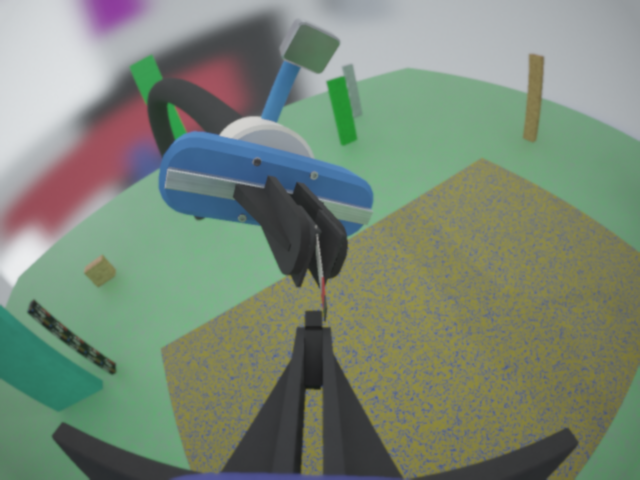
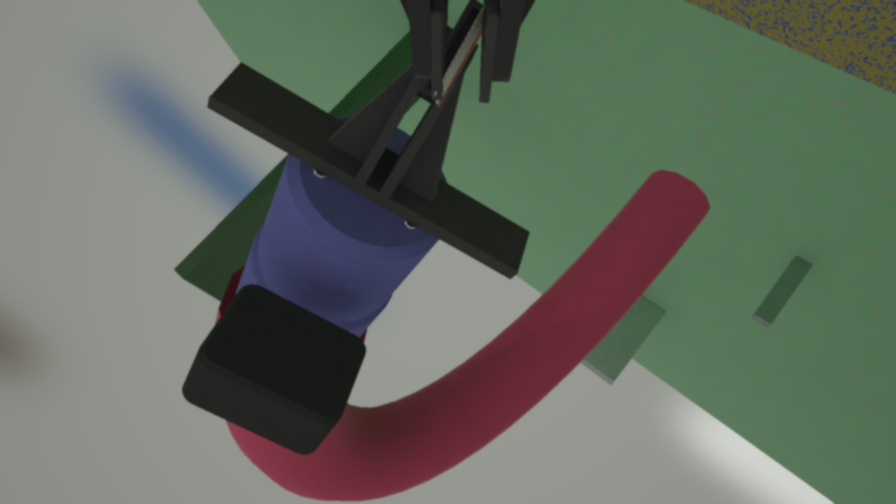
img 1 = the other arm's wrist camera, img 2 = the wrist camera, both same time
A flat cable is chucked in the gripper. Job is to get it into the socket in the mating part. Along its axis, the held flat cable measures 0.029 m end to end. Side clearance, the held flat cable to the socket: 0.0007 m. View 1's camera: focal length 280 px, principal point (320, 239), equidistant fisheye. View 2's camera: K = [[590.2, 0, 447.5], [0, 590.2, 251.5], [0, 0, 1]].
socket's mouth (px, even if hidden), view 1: (314, 319)
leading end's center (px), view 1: (325, 315)
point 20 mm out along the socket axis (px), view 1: (314, 266)
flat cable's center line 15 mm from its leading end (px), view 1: (320, 274)
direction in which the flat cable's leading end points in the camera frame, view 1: [0.12, 0.87, -0.48]
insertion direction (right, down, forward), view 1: [0.00, 0.87, -0.49]
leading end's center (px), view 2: (459, 71)
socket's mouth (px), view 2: (454, 49)
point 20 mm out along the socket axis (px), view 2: (463, 36)
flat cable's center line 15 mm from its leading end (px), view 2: (459, 60)
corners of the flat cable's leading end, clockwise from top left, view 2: (479, 34), (480, 35), (440, 107), (438, 106)
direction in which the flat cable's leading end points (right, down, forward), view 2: [0.02, -0.15, 0.99]
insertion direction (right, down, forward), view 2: [-0.09, -0.20, 0.98]
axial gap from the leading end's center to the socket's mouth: 0.4 mm
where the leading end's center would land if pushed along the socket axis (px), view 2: (459, 71)
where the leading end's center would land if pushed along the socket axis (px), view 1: (325, 316)
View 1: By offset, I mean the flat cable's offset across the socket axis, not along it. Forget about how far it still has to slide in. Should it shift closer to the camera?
No
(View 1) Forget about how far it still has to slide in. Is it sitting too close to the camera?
Yes
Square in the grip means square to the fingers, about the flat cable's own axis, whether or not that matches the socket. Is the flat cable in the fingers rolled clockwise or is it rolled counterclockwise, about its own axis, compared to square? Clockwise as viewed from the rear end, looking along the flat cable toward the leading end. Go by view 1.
clockwise
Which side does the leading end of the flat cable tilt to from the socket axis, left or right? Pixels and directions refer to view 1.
right
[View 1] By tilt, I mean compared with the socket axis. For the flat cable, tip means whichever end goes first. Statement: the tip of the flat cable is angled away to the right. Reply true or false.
true
